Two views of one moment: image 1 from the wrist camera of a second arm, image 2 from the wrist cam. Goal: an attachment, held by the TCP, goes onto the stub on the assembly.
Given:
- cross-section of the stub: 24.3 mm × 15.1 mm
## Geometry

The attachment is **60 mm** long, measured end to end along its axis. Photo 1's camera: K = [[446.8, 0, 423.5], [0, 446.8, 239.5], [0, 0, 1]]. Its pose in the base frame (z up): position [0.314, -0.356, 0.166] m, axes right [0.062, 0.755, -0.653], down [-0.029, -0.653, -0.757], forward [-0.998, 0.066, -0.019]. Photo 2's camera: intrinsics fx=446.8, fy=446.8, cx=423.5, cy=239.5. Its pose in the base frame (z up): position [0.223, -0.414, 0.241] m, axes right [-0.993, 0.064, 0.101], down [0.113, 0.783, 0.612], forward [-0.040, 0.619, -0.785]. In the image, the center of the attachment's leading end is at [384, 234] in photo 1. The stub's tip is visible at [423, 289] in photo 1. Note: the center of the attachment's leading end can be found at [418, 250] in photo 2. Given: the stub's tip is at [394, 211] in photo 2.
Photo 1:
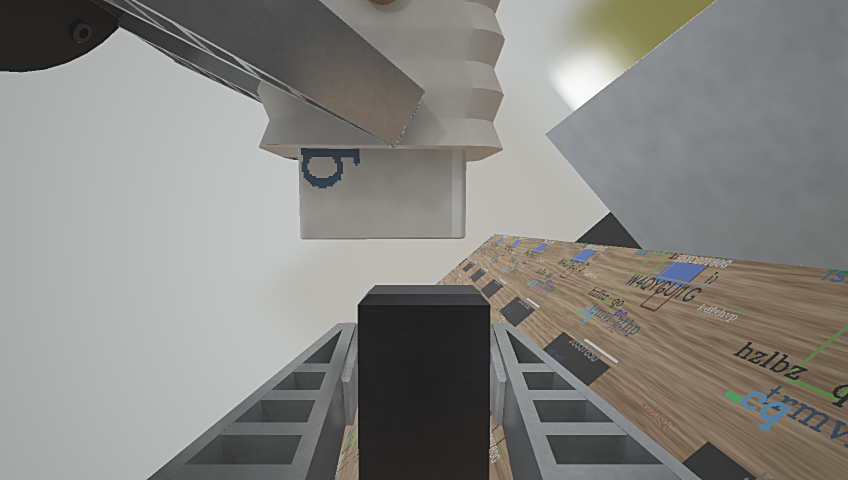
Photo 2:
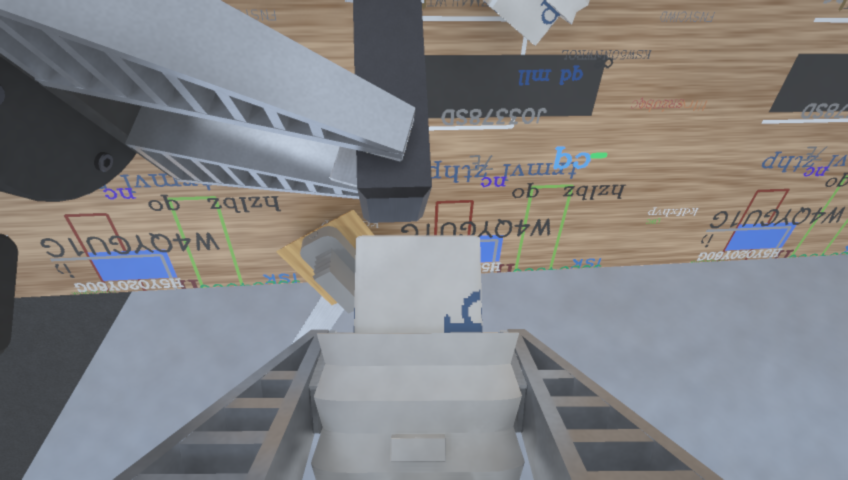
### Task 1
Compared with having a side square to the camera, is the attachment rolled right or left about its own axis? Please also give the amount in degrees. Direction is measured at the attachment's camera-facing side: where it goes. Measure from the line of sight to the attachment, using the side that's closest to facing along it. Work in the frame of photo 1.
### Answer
left, 1°
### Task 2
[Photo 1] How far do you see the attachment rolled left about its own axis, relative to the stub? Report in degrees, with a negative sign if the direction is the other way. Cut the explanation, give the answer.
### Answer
-4
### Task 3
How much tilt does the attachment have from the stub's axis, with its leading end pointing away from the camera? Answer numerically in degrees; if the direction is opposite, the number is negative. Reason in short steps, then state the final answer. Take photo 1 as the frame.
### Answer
If it were straight, the attachment would be seen about 88° from end-on
It's seen about 86° from end-on
Its back end leans 88 - 86 = 2° towards the camera, so its leading end points away from the camera
=> 2
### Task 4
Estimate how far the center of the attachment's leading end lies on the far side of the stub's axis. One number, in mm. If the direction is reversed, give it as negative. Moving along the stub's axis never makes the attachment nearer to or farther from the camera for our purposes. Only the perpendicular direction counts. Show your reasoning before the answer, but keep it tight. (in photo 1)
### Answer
Photo 1: leading end at [384, 234], stub at [423, 289]
Photo 2: leading end at [418, 250], stub at [394, 211]
Let g be the gap along the axis, d the offset away from photo 1's camera, and s the offset to the right in photo 1
s ≈ -7.9 mm
In photo 1 it looks 11.3 mm out along the axis: 0.99 g + 0.15 d + 0.01 s = 11.3
In photo 2 it looks 4.6 mm across the axis (right is positive): 1.0 d + 0.02 s = 4.6
Solving: g = 10.8 mm, d = 4.8 mm
=> 4.8
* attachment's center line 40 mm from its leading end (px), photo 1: [383, 35]
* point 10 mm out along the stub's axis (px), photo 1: [423, 239]
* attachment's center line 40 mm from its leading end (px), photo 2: [418, 460]
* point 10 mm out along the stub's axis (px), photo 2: [395, 254]
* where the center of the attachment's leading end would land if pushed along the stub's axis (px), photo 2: [415, 200]
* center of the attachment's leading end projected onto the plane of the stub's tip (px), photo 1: [385, 286]
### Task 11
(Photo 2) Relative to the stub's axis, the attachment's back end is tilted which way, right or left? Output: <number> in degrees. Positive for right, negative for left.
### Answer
-3
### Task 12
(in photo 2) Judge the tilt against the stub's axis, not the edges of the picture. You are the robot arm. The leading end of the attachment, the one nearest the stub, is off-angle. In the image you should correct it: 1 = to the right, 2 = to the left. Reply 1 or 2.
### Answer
2
